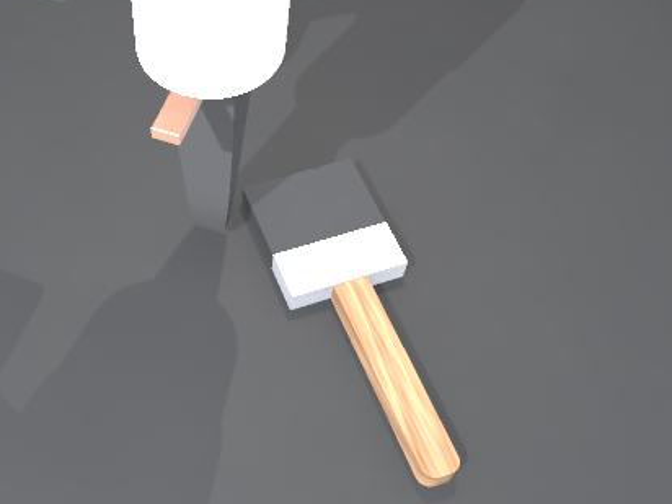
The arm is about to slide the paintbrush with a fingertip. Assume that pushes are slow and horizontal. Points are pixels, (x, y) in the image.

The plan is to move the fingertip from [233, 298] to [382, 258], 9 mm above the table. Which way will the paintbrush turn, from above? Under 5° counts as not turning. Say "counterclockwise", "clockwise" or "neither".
clockwise
